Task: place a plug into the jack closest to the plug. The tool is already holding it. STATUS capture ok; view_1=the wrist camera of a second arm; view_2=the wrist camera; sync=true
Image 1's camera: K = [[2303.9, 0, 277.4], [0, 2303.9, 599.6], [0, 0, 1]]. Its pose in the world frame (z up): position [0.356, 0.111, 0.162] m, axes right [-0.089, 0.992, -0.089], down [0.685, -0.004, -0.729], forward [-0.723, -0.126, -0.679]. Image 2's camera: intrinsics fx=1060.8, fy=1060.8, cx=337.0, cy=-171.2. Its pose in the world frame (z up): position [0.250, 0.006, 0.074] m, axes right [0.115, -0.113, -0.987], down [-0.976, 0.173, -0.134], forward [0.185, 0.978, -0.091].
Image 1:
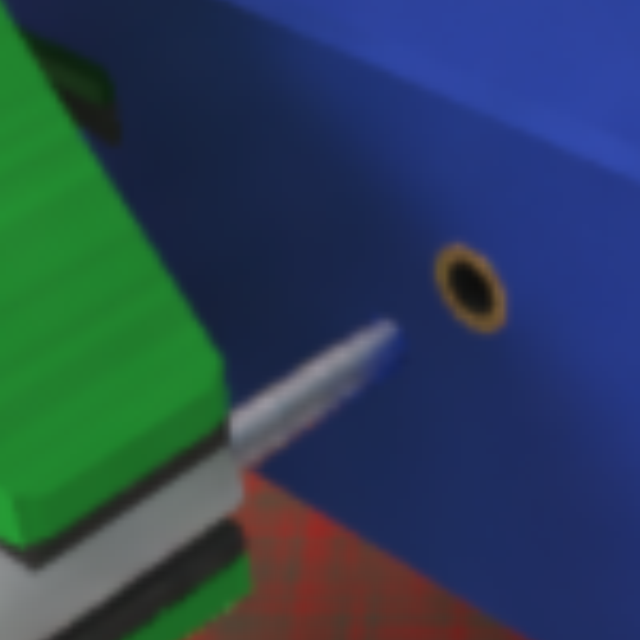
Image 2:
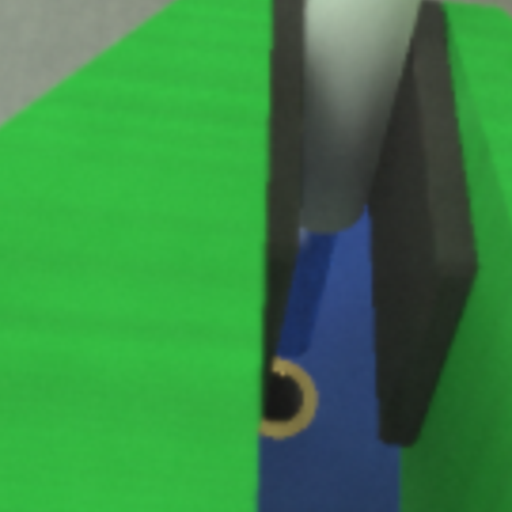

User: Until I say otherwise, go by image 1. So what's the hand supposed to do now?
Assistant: It's lined up and straight, so guide it straight in.
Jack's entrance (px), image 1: x=471, y=288
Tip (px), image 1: x=392, y=338
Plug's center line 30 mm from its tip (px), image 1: x=68, y=555
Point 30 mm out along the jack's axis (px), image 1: x=162, y=496
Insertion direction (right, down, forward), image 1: [0.72, -0.52, 0.46]
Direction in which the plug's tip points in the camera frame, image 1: [0.72, -0.52, 0.46]
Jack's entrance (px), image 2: x=276, y=397
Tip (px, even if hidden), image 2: x=286, y=340
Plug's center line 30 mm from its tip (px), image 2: x=346, y=74
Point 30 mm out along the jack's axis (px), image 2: x=331, y=156
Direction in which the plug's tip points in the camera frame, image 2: [-0.16, 0.85, 0.50]
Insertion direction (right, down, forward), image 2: [-0.16, 0.85, 0.50]
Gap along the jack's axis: 8.1 mm
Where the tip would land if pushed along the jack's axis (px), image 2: x=273, y=397
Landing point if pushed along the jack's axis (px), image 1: x=470, y=285
